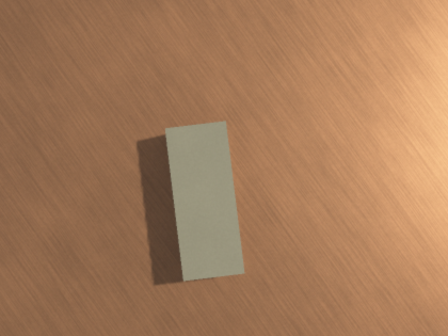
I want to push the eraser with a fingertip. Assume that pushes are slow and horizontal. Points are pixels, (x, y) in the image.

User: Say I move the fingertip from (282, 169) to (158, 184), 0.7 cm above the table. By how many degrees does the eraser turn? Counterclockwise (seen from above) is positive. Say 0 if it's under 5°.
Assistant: 52

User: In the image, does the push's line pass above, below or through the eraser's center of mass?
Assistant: Above it

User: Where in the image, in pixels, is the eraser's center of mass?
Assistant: (204, 201)

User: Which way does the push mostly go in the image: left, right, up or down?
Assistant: left
